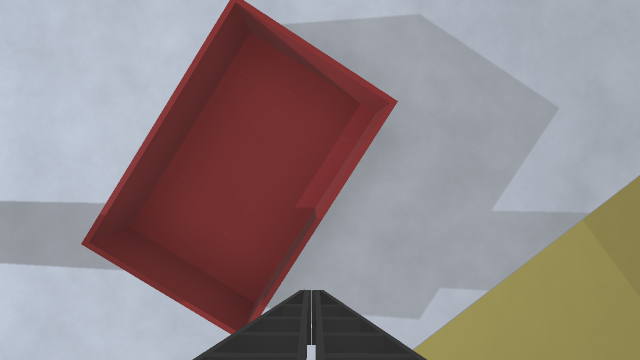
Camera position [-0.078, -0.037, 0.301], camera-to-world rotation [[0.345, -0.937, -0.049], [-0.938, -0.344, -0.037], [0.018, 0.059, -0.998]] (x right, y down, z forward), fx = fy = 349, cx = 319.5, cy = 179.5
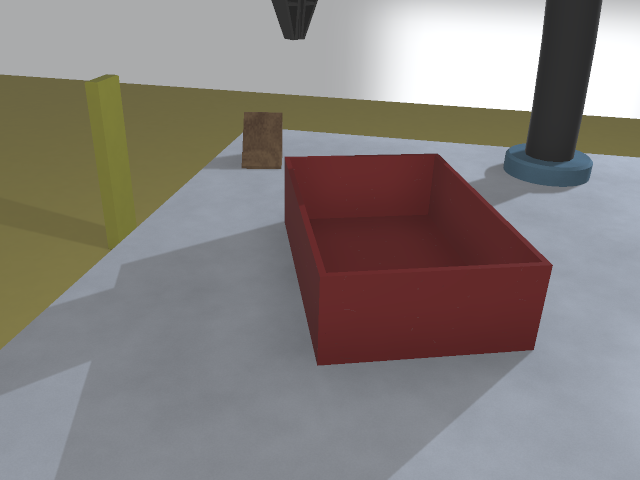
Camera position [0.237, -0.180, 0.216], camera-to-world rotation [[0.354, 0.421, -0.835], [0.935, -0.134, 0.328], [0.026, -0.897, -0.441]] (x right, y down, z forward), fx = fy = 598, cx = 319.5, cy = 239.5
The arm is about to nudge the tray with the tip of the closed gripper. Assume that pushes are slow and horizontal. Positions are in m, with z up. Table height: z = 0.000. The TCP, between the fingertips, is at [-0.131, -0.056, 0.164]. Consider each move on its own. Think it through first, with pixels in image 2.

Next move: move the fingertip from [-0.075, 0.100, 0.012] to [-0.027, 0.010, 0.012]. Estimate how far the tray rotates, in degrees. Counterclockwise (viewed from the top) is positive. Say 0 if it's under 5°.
Center of mass: [388, 249]
Path: [516, 258] to [445, 314]
Looking along the push, its line passes 0.069 m left of the center of mass.
Pushing on the left turns it clockwise.
Answer: -29

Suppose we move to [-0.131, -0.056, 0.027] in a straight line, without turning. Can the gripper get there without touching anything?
Path of the gripper's tip: [294, 38] to [293, 237]
Height above the table: 0.164 m to 0.027 m
After 0.106 m, a finger hits the tray at [296, 197].
Answer: No.
